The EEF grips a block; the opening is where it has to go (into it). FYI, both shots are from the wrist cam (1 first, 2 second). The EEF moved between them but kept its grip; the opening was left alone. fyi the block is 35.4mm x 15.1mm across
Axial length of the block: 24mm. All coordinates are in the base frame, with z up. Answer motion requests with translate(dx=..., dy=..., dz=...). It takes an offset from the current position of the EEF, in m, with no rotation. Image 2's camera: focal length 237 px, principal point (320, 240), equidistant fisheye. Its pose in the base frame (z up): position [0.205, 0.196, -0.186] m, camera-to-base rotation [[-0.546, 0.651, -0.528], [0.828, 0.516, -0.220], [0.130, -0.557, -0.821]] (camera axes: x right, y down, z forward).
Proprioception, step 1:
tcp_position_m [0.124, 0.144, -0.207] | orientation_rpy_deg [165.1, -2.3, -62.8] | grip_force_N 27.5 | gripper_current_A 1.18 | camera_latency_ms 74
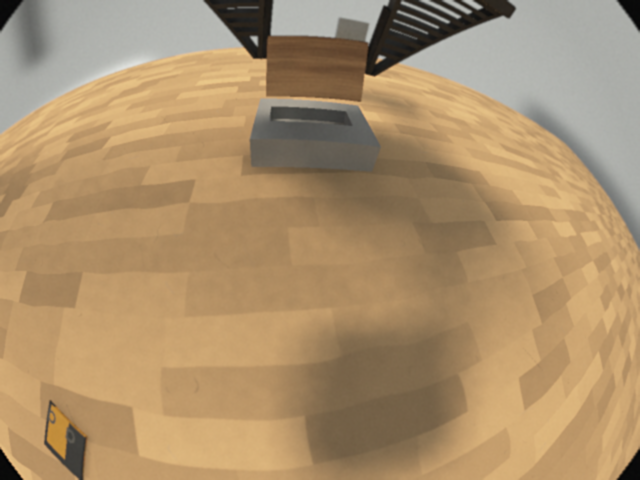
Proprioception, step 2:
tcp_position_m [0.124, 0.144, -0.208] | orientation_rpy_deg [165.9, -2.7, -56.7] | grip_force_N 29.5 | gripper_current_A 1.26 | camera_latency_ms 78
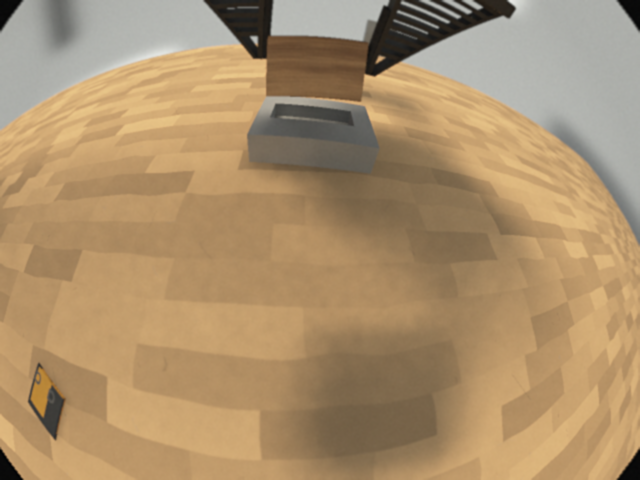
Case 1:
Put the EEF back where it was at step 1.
translate(dx=0.000, dy=0.000, dz=0.001)
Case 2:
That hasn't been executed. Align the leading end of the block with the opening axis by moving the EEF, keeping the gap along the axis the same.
translate(dx=-0.007, dy=-0.004, dz=0.000)
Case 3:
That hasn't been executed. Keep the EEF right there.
translate(dx=0.000, dy=0.000, dz=0.000)
